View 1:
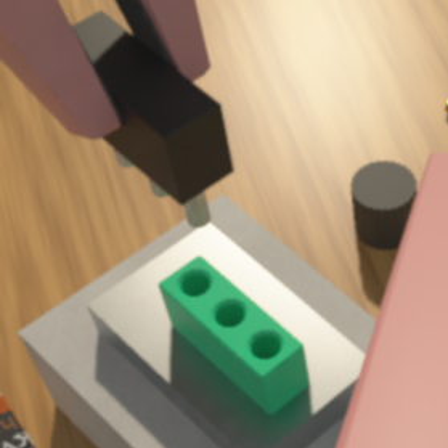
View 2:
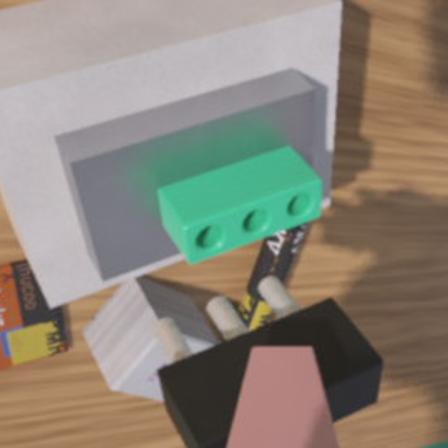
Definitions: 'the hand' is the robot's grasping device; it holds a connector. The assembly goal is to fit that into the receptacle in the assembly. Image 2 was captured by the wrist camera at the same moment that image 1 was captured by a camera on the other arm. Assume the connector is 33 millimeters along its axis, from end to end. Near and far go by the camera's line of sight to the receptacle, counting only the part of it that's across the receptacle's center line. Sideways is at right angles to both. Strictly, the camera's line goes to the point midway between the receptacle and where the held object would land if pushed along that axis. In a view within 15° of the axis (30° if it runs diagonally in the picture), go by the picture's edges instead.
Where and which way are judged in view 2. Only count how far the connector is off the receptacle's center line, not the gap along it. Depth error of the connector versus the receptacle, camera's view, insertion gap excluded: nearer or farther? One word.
nearer
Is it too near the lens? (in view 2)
Yes
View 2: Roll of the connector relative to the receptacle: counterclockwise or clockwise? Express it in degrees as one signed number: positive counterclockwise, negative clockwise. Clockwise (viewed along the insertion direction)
0.0
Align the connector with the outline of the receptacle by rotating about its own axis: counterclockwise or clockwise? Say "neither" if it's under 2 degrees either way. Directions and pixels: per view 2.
neither
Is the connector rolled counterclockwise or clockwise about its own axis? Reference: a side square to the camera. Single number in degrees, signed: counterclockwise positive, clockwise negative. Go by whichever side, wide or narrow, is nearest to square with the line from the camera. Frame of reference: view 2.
-18.2
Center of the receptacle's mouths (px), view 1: (229, 313)
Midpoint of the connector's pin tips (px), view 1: (163, 189)
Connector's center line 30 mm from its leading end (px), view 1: (134, 83)
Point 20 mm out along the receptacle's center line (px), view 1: (215, 257)
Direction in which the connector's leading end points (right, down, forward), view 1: [-0.06, 0.60, 0.80]
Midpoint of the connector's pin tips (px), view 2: (217, 305)
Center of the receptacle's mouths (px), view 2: (256, 222)
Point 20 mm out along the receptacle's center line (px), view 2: (298, 275)
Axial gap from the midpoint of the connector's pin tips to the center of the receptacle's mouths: 22.1 mm
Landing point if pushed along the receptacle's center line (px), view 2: (174, 241)
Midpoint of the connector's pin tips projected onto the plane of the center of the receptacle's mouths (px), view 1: (182, 253)
